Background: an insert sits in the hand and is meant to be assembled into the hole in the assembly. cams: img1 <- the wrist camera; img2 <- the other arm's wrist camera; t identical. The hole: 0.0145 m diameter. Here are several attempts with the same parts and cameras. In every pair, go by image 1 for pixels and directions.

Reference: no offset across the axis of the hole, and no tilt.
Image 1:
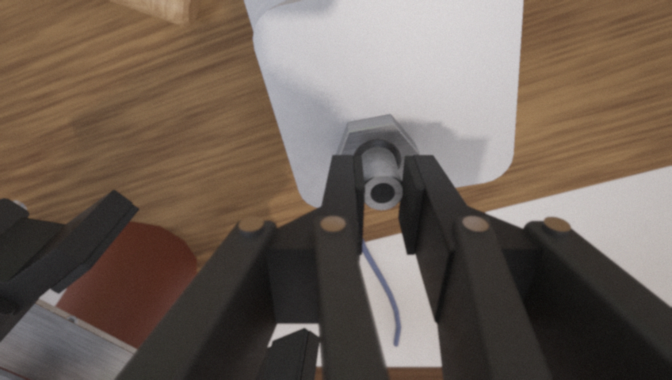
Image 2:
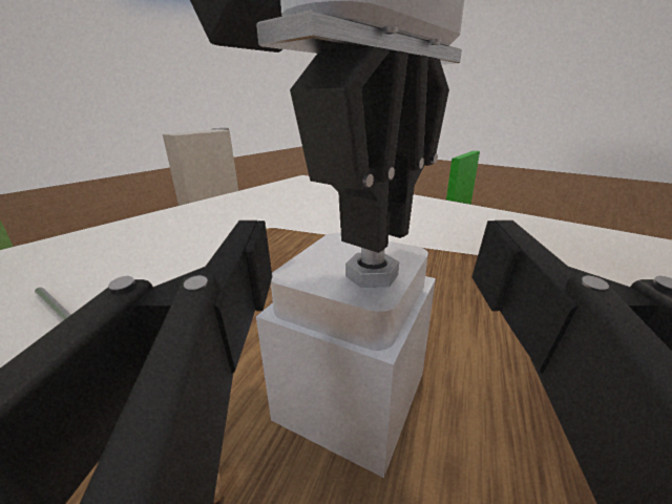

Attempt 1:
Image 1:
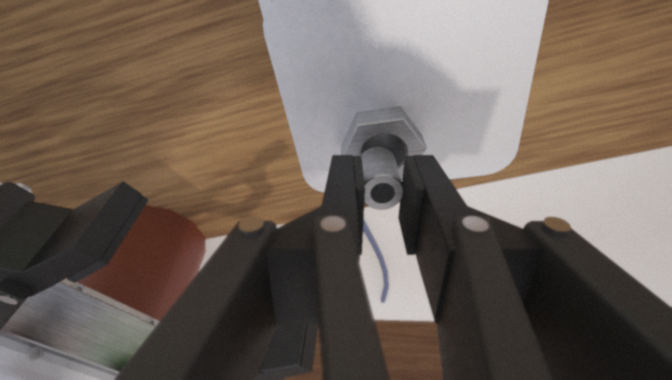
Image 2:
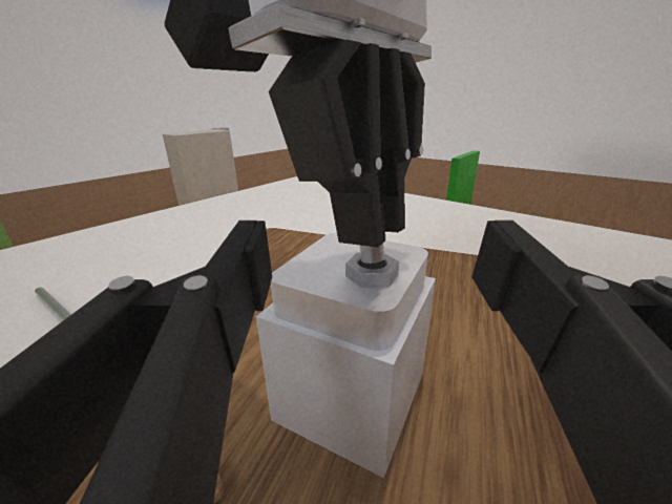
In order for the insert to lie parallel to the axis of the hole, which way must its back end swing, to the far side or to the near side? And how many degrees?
8° to the far side
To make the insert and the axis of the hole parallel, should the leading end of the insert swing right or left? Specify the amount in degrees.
2° right
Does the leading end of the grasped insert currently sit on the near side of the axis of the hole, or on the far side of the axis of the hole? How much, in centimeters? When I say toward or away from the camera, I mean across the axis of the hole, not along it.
0.09 cm to the far side
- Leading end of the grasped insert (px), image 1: (376, 163)

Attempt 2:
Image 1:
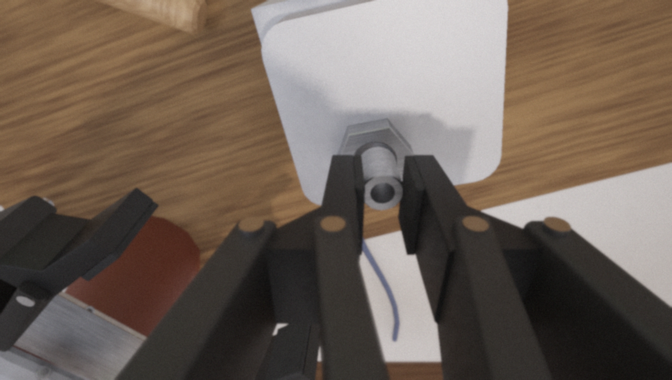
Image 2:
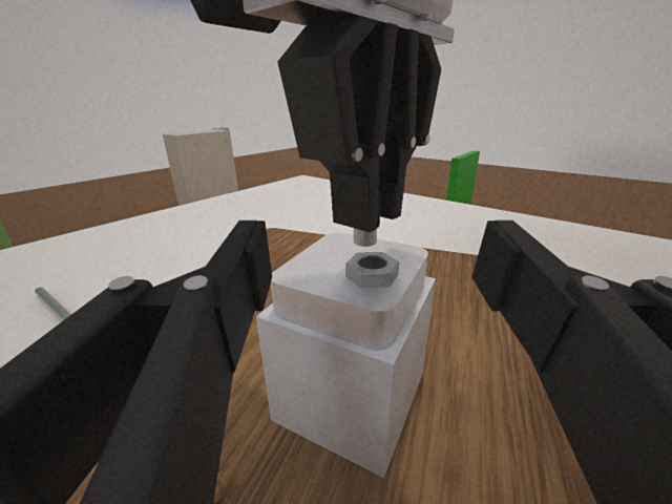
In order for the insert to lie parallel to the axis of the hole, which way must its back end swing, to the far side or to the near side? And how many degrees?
0°
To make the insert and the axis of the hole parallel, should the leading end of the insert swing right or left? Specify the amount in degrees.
0°
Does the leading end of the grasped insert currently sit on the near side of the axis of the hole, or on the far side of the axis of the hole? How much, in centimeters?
0.47 cm to the near side
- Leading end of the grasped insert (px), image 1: (376, 163)

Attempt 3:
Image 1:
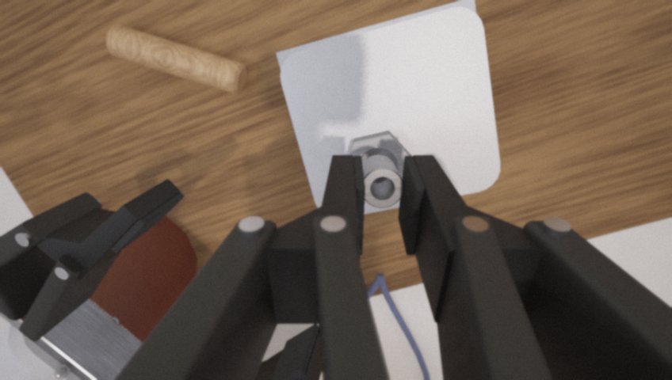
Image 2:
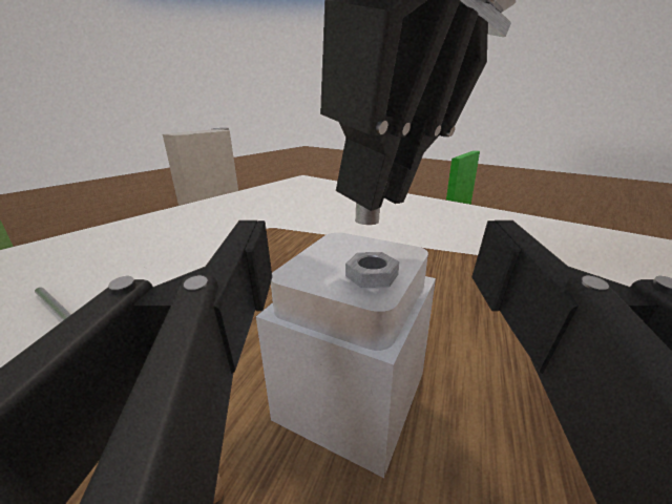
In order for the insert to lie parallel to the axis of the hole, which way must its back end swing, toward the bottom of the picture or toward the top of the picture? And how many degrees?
1° down
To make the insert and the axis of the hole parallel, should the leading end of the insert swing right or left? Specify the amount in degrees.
4° right
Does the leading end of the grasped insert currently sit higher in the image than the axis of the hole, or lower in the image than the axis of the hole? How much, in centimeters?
0.39 cm higher
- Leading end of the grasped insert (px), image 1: (377, 172)

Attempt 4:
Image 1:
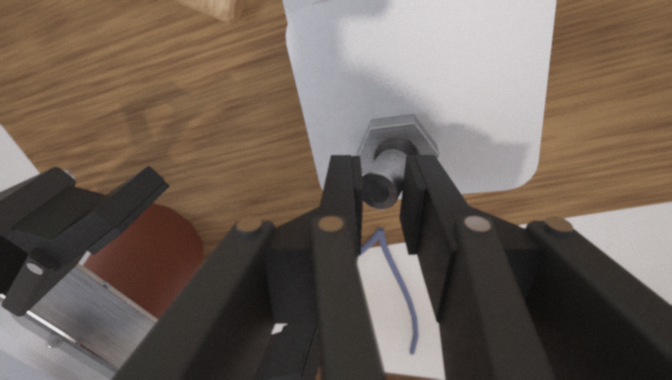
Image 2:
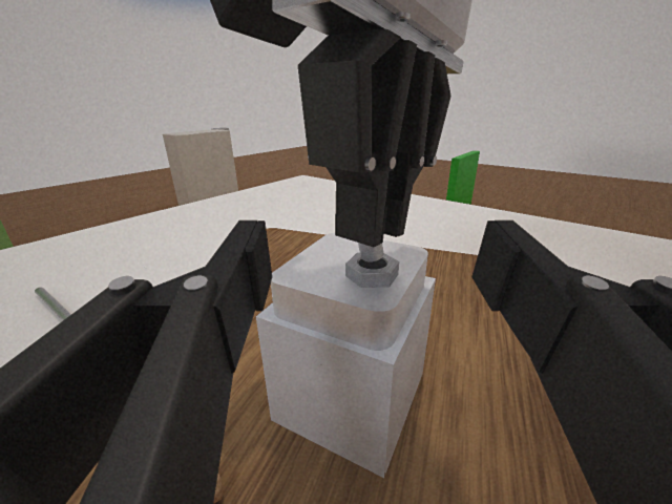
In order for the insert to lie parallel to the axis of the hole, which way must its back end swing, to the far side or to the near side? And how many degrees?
3° to the far side
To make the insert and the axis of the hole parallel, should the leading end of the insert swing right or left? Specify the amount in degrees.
16° left
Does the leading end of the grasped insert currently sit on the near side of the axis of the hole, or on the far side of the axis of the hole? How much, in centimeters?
0.00 cm
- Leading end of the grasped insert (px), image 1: (393, 166)

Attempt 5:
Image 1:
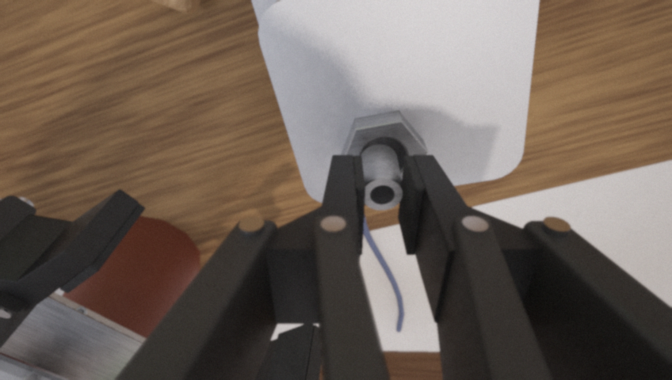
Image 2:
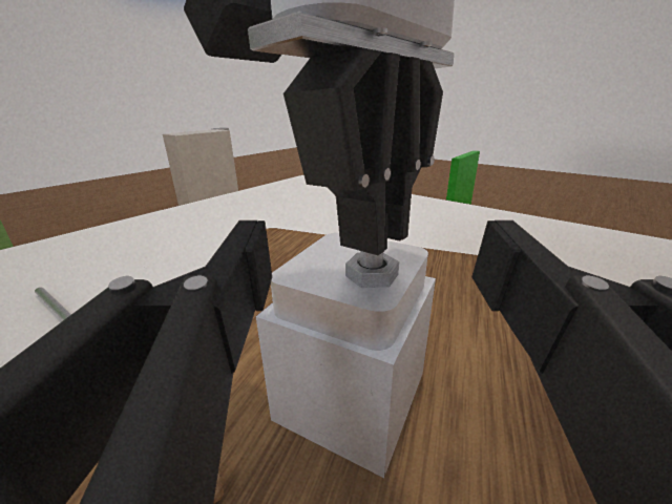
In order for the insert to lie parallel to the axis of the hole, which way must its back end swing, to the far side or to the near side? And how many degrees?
3° to the near side
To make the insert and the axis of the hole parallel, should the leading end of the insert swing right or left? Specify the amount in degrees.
1° left
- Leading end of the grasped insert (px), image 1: (378, 160)
